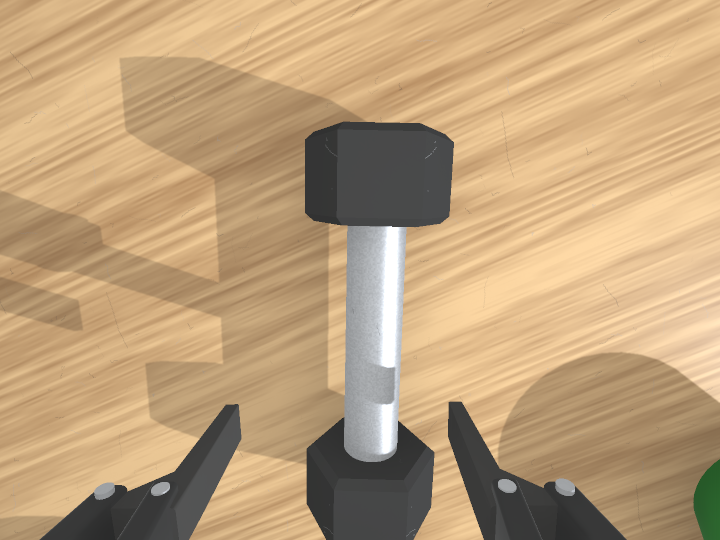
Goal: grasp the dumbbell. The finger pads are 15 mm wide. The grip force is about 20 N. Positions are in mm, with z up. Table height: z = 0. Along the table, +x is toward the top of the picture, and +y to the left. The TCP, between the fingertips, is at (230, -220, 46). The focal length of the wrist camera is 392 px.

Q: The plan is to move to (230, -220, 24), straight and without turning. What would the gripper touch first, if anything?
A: Nothing

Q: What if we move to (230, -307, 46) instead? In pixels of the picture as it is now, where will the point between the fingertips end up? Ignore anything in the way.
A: (567, 422)
